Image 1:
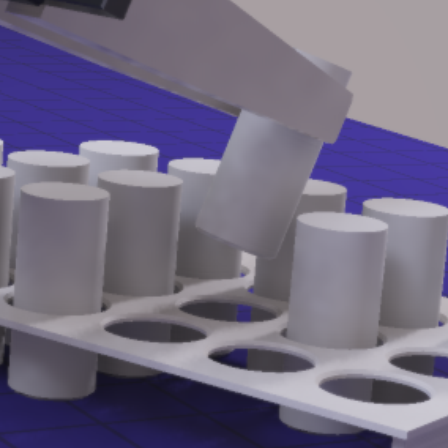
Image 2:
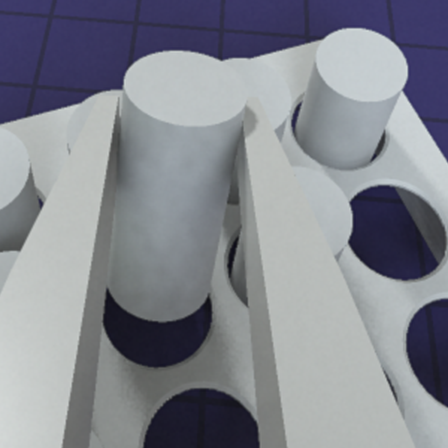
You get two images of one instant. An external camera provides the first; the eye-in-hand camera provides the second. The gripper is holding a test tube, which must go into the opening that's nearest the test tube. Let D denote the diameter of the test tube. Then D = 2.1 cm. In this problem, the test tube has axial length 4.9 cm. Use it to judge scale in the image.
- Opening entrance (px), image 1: [228, 308]
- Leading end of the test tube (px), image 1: [233, 244]
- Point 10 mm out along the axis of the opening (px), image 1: [232, 267]
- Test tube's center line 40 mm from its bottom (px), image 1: [297, 89]
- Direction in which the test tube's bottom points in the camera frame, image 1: [-0.38, 0.92, 0.08]
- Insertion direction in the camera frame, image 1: [-0.07, 0.98, 0.20]
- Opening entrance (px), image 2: [157, 307]
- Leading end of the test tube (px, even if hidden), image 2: [158, 280]
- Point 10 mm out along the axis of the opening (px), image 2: [158, 290]
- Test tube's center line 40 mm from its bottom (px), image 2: [180, 126]
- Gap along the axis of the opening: 15.7 mm
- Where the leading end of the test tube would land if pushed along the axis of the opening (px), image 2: [156, 307]
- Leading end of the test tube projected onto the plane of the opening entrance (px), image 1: [228, 308]

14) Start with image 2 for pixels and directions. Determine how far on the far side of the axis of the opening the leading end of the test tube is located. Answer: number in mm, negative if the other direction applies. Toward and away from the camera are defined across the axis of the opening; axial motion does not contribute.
0.0

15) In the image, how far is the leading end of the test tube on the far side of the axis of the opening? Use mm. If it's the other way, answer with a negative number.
0.0

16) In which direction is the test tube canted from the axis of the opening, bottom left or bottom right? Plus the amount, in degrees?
Left, 4 degrees

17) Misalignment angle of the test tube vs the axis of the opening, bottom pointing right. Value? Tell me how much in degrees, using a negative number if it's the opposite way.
-4

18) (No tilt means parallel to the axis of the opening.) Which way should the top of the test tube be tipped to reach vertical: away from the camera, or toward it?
toward

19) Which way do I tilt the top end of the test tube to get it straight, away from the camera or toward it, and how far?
Toward the camera, 19 degrees

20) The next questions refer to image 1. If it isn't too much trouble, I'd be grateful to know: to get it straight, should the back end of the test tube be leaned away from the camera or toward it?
Toward

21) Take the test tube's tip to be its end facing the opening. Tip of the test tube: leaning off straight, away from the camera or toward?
Toward
